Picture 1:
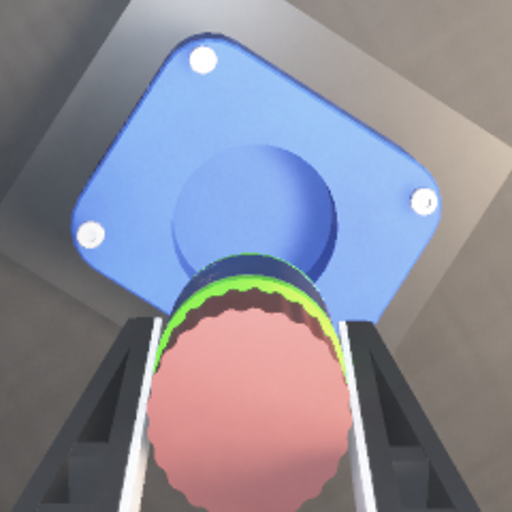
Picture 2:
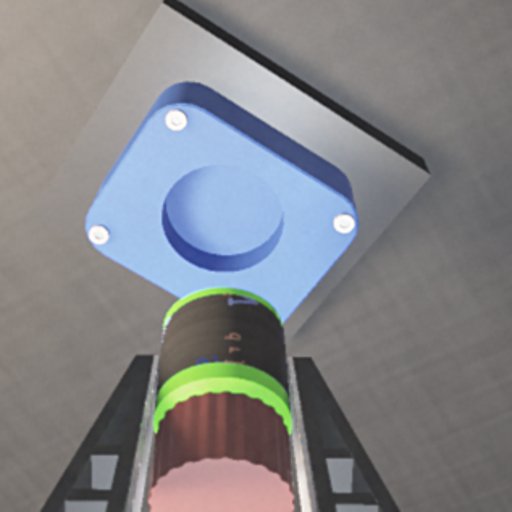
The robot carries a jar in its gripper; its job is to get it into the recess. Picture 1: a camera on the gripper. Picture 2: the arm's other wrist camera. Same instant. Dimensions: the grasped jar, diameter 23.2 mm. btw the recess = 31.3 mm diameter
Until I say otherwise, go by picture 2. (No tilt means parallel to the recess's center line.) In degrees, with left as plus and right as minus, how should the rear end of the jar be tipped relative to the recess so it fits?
+4°
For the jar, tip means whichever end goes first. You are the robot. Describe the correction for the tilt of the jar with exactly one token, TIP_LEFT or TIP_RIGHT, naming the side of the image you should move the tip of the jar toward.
TIP_RIGHT
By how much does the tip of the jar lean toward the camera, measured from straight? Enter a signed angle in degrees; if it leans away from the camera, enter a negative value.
7°
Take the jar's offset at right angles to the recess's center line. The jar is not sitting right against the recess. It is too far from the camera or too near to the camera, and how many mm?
Too near to the camera, by 3.3 mm.
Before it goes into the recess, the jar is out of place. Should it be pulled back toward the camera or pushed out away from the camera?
Pushed out
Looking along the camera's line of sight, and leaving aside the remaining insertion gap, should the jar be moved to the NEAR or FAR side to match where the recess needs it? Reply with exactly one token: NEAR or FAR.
FAR
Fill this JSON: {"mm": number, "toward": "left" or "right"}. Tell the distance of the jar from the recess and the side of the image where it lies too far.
{"mm": 2.9, "toward": "right"}
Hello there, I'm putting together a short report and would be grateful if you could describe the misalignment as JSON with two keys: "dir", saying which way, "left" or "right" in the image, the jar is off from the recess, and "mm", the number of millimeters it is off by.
{"dir": "right", "mm": 2.9}
